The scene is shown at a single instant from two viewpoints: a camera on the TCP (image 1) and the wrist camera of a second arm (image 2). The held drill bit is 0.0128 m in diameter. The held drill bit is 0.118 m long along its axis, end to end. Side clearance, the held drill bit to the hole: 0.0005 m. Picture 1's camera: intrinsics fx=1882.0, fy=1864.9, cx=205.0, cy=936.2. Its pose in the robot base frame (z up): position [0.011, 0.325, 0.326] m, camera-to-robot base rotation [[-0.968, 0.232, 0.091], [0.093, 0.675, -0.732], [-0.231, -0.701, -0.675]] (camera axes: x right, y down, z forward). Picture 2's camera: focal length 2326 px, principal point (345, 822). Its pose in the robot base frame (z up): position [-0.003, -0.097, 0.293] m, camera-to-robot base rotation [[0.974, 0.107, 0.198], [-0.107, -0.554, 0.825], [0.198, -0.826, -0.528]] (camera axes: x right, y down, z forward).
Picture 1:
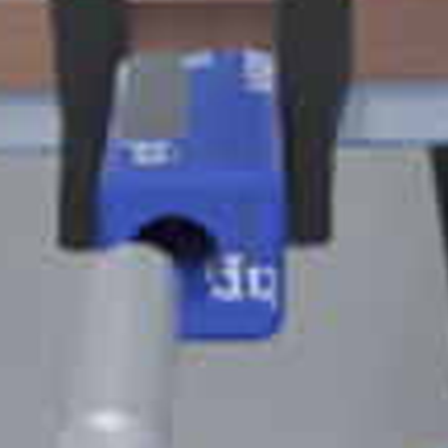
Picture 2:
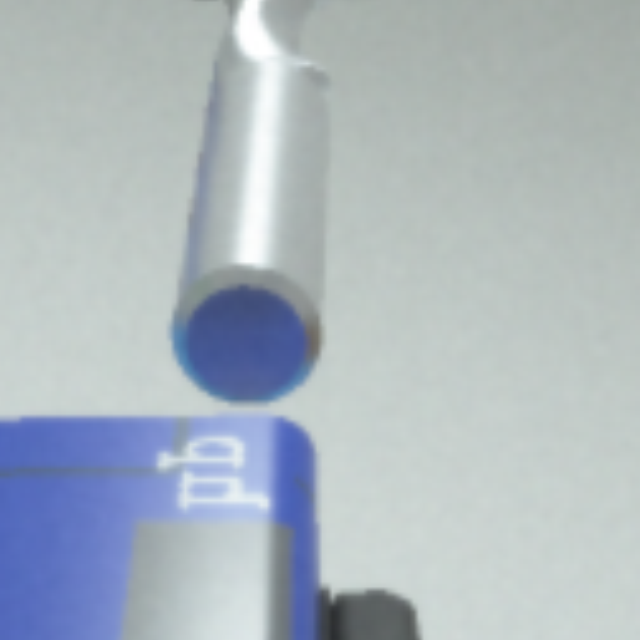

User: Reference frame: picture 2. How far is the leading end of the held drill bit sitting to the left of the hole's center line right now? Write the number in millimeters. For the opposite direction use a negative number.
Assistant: -3.7

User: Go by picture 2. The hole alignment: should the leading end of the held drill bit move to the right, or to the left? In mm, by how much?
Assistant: left, 3.7 mm

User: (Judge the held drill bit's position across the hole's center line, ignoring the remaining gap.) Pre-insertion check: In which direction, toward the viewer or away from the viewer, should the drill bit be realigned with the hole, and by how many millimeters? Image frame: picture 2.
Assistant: Away from the viewer, 5.8 mm

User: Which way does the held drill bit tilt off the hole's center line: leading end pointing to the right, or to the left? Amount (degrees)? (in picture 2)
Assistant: left, 1°

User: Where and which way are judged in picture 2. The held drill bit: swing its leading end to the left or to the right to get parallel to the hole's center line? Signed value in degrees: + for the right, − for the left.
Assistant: +1
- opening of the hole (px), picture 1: (173, 262)
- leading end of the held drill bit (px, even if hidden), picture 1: (135, 288)
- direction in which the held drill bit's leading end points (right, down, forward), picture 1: [0.03, -0.65, 0.76]
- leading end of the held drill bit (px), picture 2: (245, 342)
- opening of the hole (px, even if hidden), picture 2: (183, 549)
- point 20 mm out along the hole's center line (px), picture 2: (195, 427)
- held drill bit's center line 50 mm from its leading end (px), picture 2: (267, 130)
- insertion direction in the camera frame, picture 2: [0.01, 0.61, -0.80]
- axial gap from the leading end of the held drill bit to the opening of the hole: 24.7 mm
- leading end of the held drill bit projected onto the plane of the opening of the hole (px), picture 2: (237, 487)
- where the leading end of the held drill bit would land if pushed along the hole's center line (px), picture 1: (142, 225)
